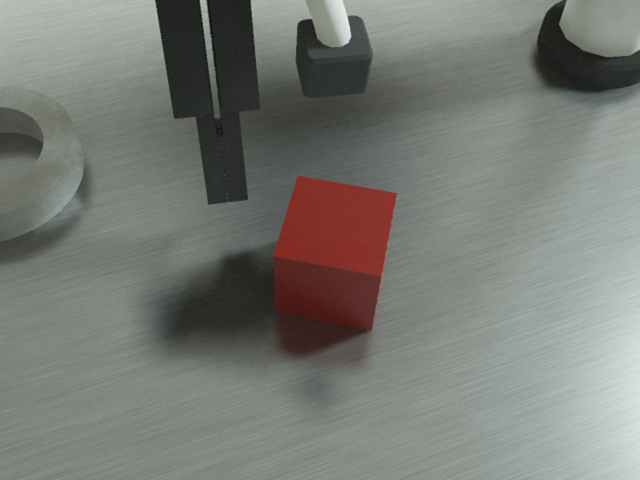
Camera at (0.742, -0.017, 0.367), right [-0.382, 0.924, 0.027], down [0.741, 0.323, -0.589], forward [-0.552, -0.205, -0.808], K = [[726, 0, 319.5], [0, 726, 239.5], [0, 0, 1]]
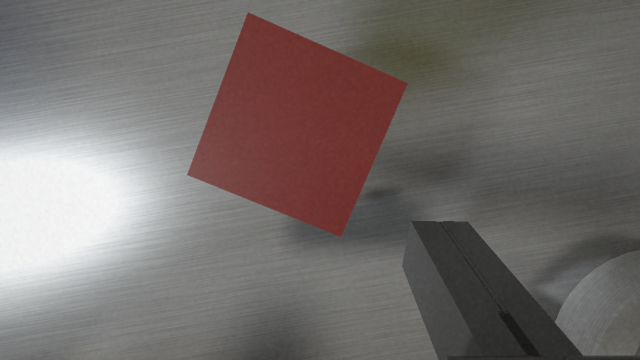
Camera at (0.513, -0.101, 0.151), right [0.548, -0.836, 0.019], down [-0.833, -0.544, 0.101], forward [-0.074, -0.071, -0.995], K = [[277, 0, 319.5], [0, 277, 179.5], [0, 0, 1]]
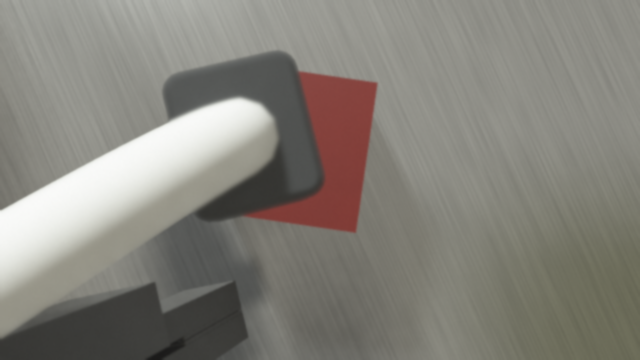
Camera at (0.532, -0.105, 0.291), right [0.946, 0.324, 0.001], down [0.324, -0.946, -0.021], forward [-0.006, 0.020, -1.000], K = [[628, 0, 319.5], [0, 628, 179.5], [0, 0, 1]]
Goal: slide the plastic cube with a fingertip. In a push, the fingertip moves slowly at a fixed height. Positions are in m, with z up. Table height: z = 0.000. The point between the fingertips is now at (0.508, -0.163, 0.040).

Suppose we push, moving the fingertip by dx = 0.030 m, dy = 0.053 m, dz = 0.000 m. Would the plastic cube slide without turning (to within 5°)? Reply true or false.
false
